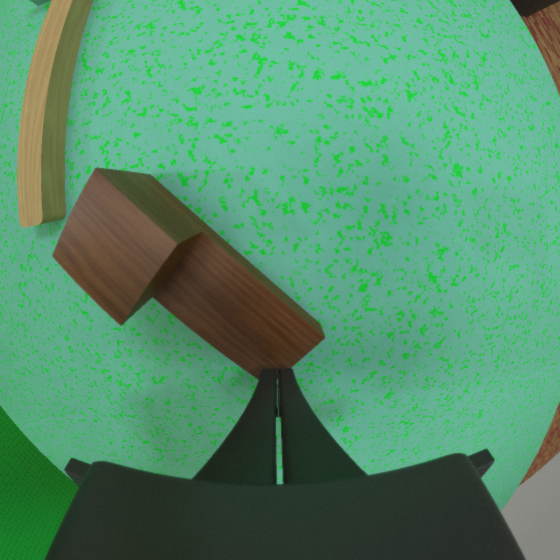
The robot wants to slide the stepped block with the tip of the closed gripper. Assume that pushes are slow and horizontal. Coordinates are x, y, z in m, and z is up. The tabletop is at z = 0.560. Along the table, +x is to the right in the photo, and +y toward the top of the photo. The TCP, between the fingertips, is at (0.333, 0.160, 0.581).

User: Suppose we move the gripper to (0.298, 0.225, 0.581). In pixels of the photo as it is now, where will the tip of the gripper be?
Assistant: (182, 223)

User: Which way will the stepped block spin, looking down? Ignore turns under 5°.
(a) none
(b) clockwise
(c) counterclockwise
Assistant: c

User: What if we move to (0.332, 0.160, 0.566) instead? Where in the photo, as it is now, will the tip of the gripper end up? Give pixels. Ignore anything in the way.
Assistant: (275, 354)

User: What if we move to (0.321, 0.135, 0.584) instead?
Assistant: (253, 415)

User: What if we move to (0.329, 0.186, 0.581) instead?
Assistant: (267, 319)
